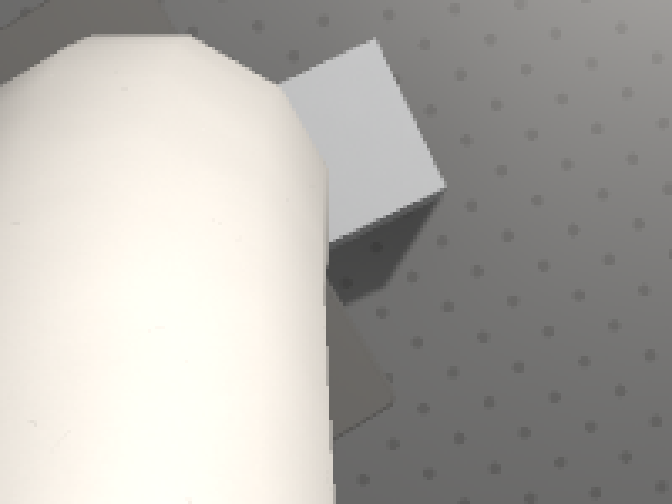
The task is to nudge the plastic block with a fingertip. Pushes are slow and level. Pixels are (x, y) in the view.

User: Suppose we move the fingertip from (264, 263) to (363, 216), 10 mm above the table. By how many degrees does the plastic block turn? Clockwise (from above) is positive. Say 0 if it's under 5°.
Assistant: -16
